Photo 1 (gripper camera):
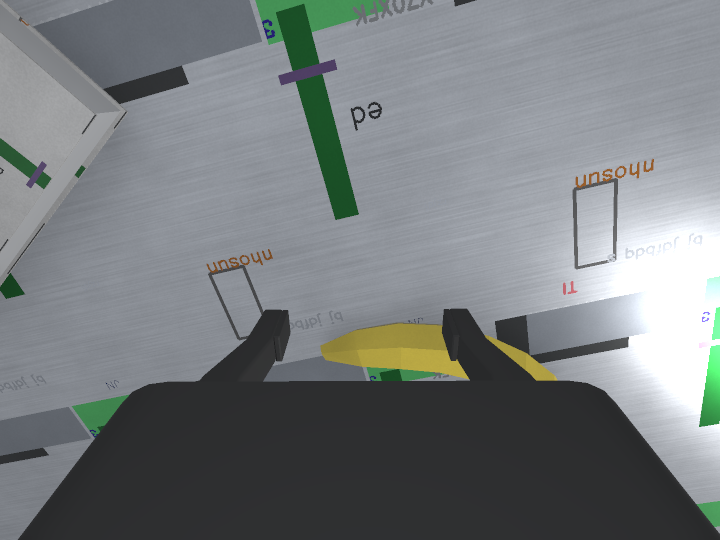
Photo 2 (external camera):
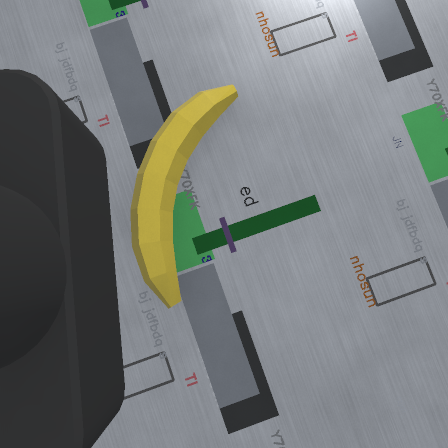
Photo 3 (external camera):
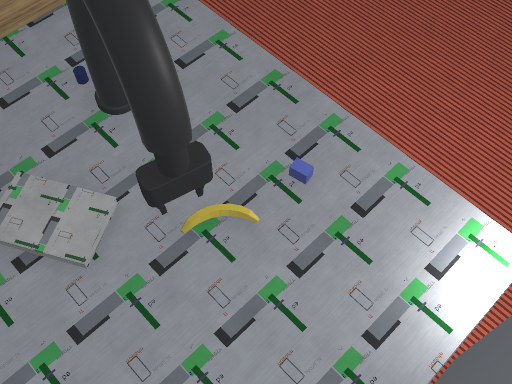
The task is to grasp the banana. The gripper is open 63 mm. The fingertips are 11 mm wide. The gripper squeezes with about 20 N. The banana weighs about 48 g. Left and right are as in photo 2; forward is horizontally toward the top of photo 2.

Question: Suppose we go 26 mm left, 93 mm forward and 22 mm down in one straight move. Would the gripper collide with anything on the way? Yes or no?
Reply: No
